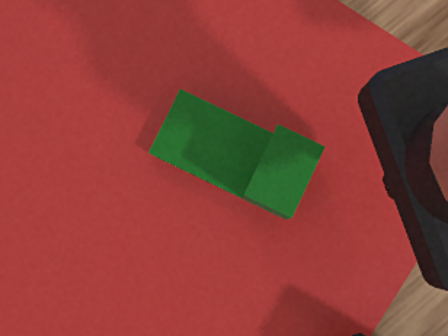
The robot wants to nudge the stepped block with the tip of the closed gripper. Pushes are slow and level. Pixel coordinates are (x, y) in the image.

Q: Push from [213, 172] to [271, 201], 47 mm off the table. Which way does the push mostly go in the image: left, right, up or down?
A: right

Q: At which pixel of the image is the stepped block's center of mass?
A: [258, 164]

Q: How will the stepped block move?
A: It slides, and turns counterclockwise by about 30° (seen from above).
